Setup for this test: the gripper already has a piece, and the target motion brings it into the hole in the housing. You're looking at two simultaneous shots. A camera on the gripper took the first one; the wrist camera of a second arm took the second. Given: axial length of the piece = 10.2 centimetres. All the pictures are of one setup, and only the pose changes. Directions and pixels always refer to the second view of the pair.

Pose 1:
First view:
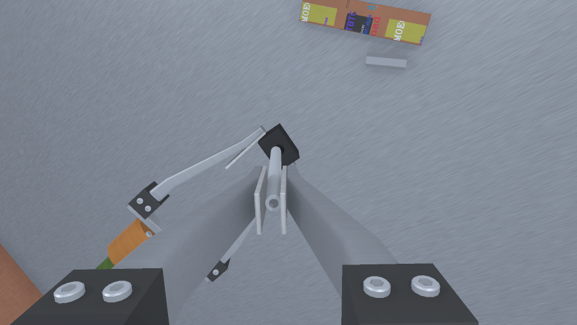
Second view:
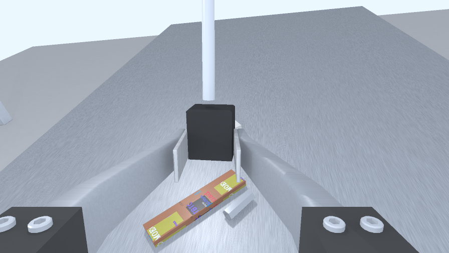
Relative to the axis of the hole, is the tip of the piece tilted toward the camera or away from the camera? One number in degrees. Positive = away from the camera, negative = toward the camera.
-1
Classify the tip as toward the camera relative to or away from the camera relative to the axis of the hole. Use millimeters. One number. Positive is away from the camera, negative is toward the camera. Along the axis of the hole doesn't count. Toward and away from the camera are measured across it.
-1.3
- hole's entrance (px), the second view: [211, 106]
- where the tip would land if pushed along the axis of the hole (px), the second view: [208, 107]

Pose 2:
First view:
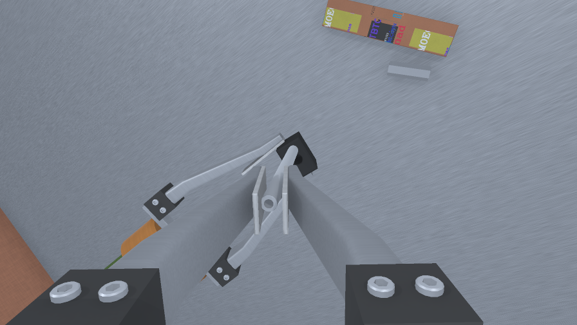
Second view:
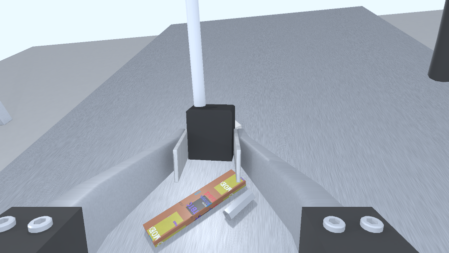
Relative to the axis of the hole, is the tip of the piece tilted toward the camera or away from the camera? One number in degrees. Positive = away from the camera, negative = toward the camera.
3
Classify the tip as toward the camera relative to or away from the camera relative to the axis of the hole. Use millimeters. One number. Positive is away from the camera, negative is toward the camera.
2.5
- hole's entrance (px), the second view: [211, 106]
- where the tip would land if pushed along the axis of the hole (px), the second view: [200, 106]

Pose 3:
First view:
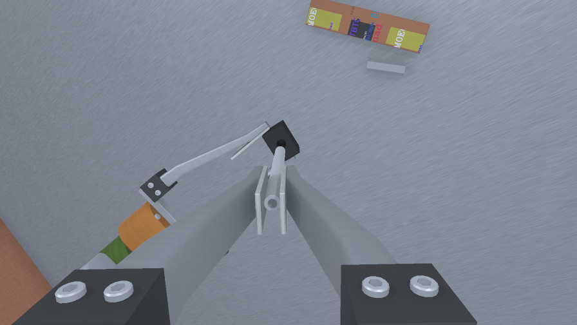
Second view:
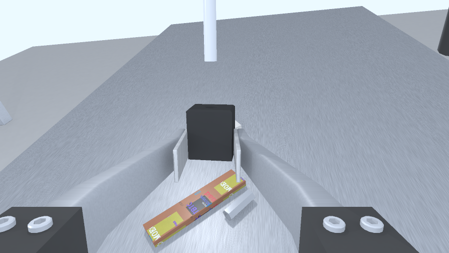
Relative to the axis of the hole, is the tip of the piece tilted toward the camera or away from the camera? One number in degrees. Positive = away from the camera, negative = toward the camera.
0
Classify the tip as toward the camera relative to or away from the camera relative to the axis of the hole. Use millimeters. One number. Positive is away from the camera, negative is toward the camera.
0.0
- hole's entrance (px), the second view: [211, 106]
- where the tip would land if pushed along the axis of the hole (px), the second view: [211, 106]

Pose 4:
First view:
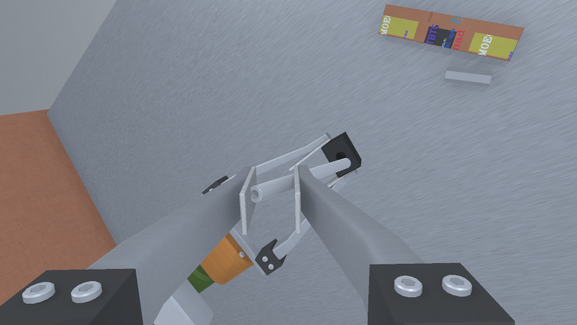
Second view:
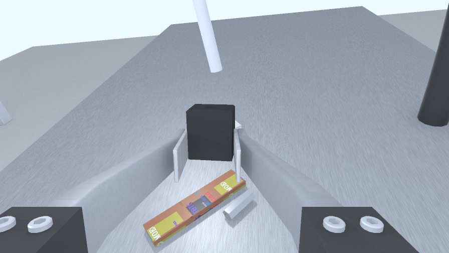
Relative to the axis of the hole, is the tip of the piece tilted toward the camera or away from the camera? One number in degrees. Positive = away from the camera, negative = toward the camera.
11
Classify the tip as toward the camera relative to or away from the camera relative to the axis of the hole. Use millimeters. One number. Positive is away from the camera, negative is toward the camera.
3.5
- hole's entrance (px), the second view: [211, 106]
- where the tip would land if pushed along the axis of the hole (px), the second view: [217, 105]

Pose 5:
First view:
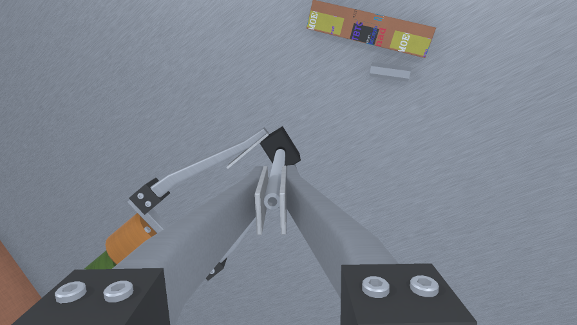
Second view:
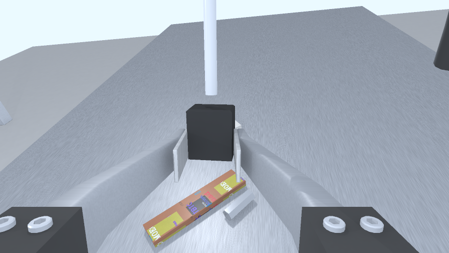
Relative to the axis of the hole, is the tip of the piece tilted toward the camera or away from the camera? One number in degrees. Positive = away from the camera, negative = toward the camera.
0
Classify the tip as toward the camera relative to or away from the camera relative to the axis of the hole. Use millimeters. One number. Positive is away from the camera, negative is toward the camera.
0.0
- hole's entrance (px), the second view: [211, 106]
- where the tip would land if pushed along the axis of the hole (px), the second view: [211, 106]
